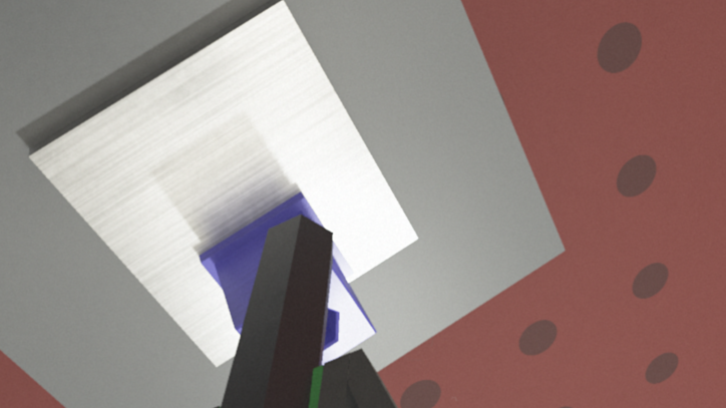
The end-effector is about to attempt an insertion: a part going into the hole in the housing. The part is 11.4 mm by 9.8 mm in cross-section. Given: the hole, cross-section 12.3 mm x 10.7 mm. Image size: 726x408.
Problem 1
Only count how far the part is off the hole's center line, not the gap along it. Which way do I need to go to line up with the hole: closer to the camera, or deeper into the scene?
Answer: Deeper into the scene.
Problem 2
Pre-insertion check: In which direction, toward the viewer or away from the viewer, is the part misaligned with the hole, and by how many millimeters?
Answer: Toward the viewer, 26 mm
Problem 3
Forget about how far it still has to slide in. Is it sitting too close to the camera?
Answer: Yes
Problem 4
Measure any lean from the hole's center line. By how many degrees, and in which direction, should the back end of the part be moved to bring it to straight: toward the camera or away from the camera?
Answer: 7°, away from the camera
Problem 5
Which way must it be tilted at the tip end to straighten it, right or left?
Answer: left
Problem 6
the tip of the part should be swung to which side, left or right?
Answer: left
